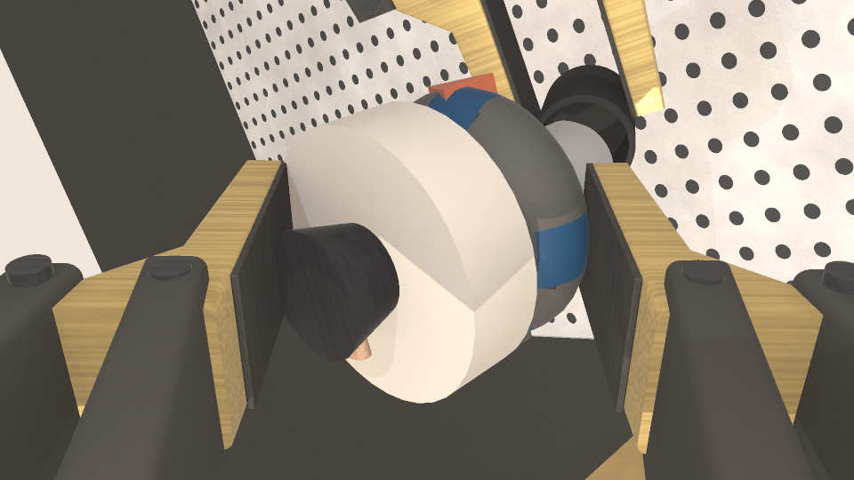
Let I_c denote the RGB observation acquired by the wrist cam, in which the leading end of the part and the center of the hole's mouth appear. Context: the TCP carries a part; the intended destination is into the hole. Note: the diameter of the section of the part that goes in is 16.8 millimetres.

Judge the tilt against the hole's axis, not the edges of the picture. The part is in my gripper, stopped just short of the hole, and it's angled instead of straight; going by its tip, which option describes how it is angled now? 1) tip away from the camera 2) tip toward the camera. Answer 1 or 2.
2
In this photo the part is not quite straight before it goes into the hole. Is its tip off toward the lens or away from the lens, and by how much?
Toward the lens, 9°
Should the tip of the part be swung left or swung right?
It should be swung left.
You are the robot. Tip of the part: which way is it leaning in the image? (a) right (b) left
a
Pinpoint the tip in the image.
[579, 162]
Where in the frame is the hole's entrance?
[582, 146]
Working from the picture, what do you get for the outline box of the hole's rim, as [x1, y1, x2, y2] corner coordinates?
[537, 102, 628, 188]
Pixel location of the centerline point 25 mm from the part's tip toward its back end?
[485, 209]
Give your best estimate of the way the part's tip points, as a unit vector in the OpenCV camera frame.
[0.72, -0.36, 0.60]
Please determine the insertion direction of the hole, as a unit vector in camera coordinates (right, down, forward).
[0.22, -0.40, 0.89]
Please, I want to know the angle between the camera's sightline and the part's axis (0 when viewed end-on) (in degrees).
41°
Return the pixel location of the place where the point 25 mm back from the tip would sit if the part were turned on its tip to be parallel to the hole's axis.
[571, 213]
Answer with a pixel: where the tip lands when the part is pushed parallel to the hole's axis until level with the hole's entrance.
[582, 146]
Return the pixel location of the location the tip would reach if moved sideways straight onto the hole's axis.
[579, 162]
